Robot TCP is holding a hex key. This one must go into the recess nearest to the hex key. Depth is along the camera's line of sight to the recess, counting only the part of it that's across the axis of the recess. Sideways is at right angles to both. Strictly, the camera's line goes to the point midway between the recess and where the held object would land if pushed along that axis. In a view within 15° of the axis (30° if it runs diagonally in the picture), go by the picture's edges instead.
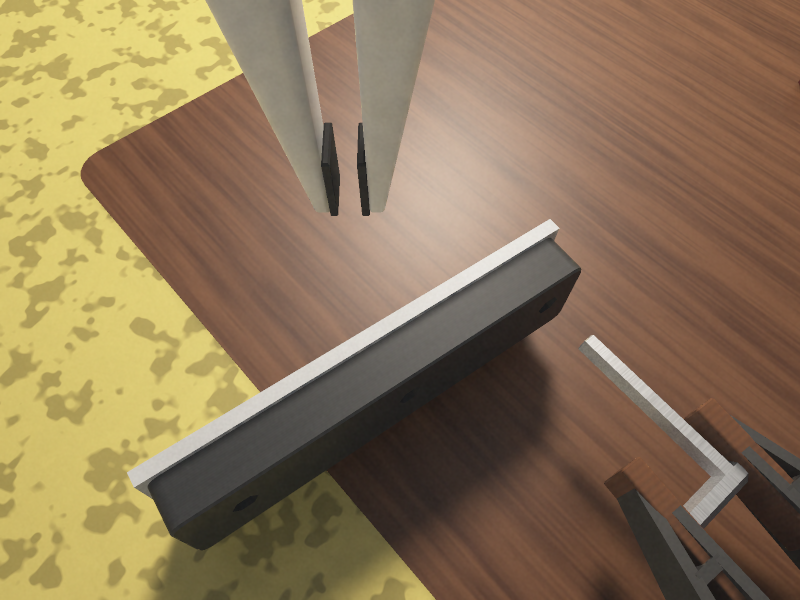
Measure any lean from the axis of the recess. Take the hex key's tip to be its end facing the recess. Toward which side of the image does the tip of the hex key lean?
Left

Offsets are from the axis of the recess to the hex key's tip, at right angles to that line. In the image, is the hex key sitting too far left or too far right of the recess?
Right

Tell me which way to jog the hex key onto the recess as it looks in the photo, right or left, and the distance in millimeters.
Left, 0.9 millimeters

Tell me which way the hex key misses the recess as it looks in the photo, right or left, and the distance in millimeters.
Right, 0.9 millimeters

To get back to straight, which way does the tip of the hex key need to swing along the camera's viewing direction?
Away from the camera

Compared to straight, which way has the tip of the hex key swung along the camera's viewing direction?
Toward the camera
